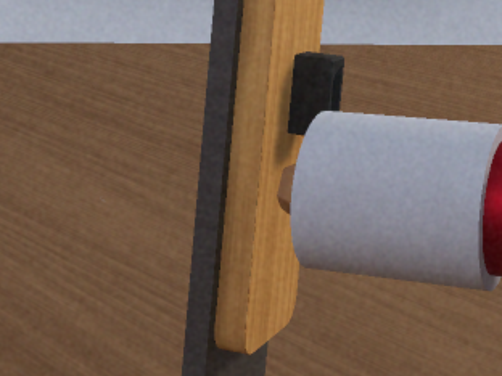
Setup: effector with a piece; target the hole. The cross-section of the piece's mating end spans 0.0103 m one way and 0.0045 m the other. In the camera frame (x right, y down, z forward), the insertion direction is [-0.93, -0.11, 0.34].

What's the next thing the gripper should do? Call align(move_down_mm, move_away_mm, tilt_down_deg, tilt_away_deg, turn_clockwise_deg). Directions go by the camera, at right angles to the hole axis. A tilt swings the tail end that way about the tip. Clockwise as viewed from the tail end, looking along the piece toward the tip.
align(-15.4, 24.1, 3, 5, -31)
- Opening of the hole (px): [335, 97]
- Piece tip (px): [283, 185]
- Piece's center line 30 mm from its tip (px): [473, 204]
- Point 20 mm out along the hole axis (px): [450, 113]
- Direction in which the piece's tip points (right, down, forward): [-0.91, -0.04, 0.42]
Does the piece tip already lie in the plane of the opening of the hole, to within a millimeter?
Yes
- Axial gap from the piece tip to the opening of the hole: 0 mm
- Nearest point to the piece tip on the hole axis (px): [337, 97]
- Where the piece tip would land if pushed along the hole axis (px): [280, 185]
